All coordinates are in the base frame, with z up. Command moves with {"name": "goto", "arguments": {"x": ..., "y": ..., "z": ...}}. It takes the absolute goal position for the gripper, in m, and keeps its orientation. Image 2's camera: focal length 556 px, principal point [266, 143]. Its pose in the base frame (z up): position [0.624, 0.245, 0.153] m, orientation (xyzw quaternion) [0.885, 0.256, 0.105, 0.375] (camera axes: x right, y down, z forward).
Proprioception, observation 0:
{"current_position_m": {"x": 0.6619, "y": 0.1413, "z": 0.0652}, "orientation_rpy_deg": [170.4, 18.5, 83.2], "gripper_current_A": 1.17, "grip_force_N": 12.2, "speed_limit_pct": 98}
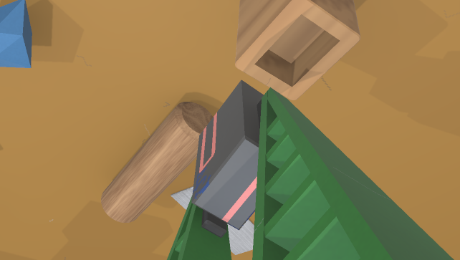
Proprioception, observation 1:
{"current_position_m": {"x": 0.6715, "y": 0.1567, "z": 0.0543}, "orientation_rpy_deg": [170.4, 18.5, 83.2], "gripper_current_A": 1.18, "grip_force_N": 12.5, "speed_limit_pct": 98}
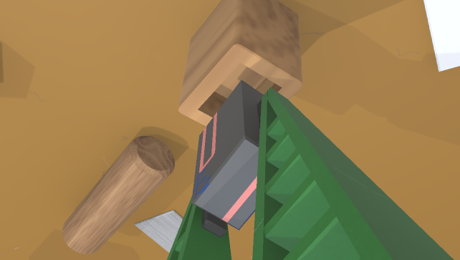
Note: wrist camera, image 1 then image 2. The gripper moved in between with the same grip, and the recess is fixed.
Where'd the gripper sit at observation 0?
{"x": 0.6619, "y": 0.1413, "z": 0.0652}
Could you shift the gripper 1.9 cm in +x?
{"name": "goto", "arguments": {"x": 0.6905, "y": 0.1567, "z": 0.0543}}
